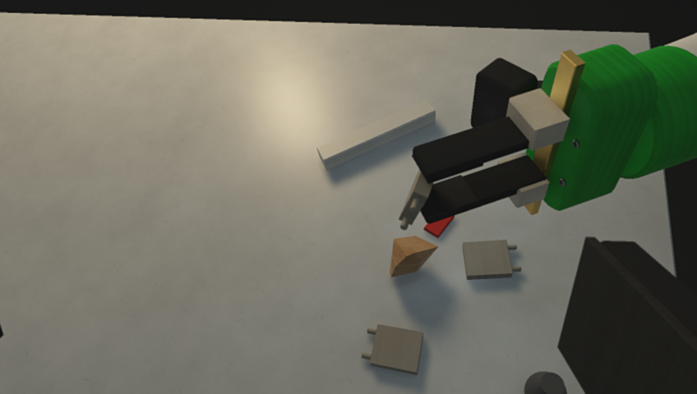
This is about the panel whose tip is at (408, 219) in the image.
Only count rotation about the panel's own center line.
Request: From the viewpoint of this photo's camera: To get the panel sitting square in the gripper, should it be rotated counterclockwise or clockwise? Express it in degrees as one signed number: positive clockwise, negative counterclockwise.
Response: -18
